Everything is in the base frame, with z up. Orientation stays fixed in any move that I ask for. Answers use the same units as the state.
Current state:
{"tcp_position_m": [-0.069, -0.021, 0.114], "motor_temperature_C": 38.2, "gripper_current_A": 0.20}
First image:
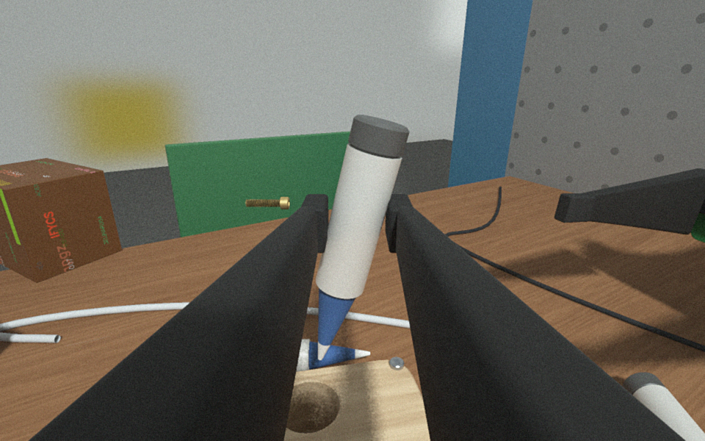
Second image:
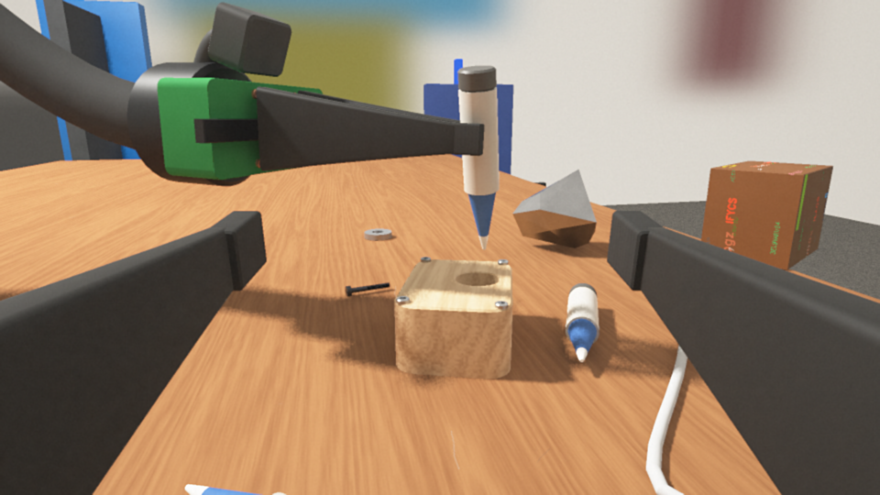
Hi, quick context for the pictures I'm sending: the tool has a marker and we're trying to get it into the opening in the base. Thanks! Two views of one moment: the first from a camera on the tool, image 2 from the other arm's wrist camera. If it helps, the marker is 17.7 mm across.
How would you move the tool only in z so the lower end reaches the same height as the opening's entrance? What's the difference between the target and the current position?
[0.000, 0.000, -0.019]
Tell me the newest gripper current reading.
0.20 A
